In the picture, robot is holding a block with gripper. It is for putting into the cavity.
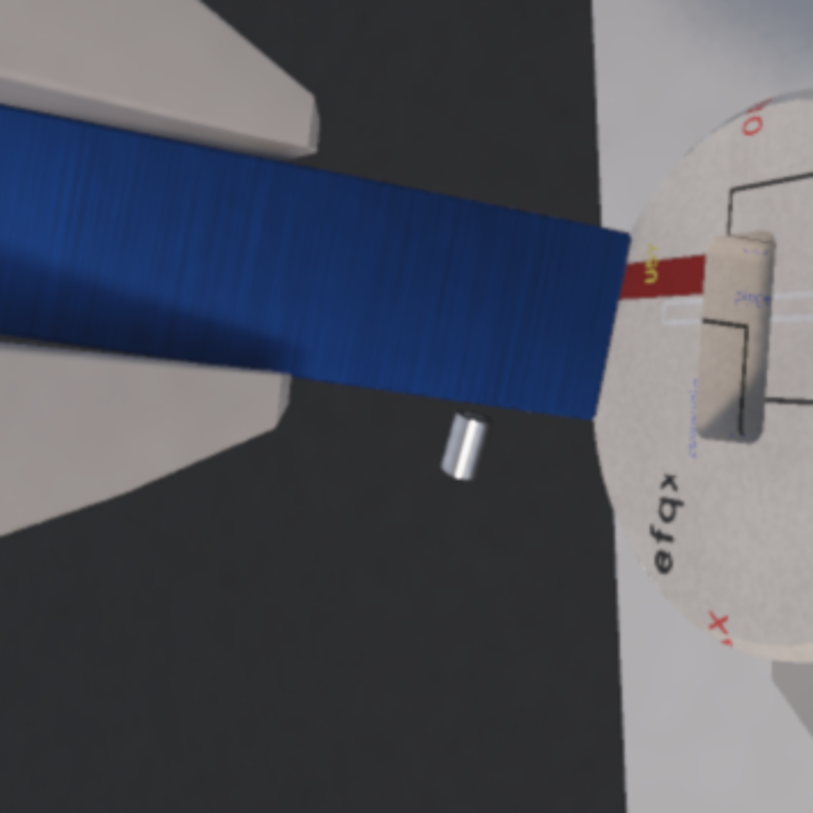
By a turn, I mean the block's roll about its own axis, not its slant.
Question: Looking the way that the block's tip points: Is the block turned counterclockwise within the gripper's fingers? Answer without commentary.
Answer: no
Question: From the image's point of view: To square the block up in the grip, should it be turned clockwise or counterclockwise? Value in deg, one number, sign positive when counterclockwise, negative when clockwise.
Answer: 8
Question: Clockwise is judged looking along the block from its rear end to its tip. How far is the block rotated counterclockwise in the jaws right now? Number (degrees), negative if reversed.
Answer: -8
